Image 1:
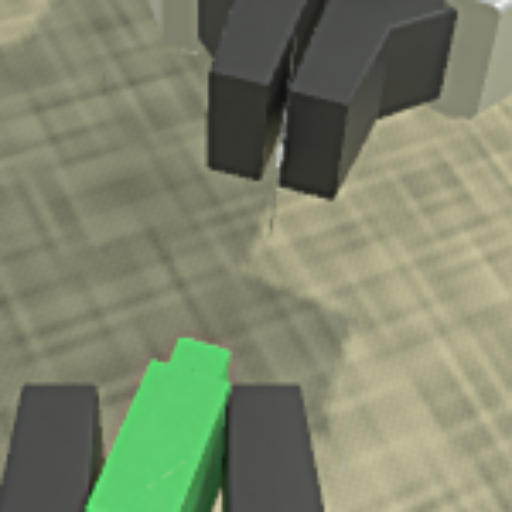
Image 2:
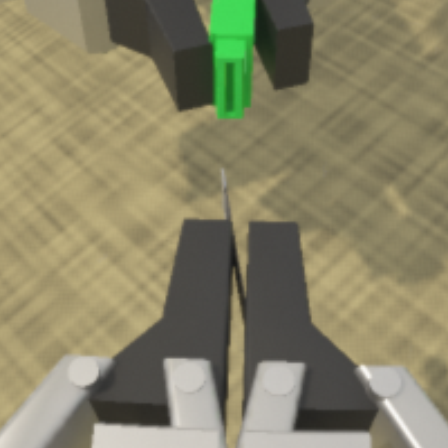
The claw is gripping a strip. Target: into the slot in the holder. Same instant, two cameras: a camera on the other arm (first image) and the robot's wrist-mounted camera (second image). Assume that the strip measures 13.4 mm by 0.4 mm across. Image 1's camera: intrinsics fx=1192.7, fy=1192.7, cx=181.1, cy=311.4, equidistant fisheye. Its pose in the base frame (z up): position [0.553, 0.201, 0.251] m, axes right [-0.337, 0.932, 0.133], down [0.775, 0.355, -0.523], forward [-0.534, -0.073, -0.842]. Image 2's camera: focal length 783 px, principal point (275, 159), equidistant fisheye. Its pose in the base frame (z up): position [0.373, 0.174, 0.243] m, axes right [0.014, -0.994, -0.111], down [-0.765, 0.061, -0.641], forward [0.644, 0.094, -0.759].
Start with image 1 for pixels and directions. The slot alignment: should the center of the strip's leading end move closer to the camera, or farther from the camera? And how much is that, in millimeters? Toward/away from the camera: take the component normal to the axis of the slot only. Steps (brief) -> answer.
Image 1: tip at (273, 203), slot at (205, 388)
Image 2: tip at (223, 191), slot at (229, 89)
Let g be the gap along the axis, d the offset away from image 1's camera, and s the offset to the right in image 1
s ≈ -0.7 mm
In image 1 it looks 24.8 mm out along the axis: 0.86 g - 0.52 d = 24.8
In image 2 it looks 18.3 mm out along the axis: 0.73 g + 0.67 d + 0.16 s = 18.3
Solving: g = 27.4 mm, d = -2.4 mm
Answer: 2.4 mm farther
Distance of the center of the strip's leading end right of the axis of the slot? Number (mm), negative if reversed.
-0.7
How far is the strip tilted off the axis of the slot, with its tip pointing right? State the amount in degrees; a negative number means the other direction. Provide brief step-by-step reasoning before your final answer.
Tip at (273, 203)
20 mm back along its center line: (288, 95)
If it were straight, that would be at (315, 101)
The difference has a component of 27.0 px left
At about 7.29 px/mm, that's 27.0 / 7.29 = 3.7 mm
Its tail end leans asin(3.7 / 20) = 11° that way, so its tip points right
Answer: 11
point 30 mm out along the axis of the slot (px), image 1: (279, 203)
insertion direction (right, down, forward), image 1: [-0.33, 0.76, -0.56]
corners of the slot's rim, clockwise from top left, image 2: (225, 64), (234, 64), (234, 114), (225, 113)
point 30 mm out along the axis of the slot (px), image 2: (222, 211)
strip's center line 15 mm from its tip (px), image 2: (235, 262)
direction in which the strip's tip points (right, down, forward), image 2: [-0.18, -0.77, 0.61]
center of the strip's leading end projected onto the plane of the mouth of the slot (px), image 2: (230, 81)
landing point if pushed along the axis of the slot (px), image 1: (203, 375)
